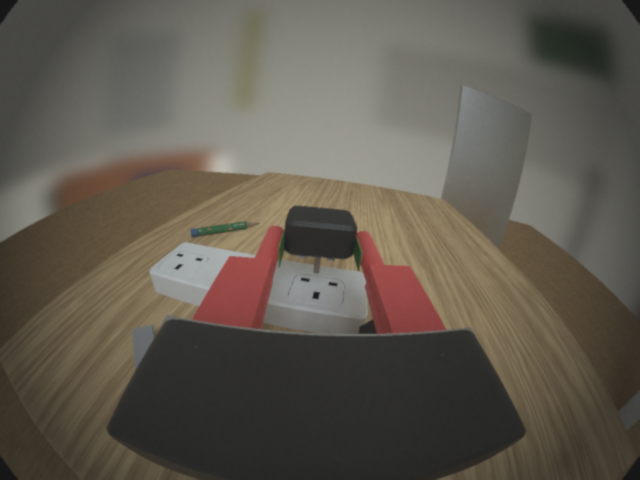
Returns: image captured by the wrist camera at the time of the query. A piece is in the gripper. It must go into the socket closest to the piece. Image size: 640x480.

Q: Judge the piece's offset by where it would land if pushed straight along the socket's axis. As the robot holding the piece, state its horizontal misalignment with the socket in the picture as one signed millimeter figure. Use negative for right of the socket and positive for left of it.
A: +3.0 mm
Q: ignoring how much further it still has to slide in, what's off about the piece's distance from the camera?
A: it's too far
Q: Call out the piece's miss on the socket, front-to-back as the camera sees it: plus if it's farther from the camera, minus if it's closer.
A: +6.0 mm
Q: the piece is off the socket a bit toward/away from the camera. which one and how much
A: away, 6.0 mm
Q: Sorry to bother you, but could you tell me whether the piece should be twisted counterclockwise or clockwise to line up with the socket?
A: Clockwise
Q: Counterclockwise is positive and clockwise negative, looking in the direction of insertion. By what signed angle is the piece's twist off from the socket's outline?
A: +8°
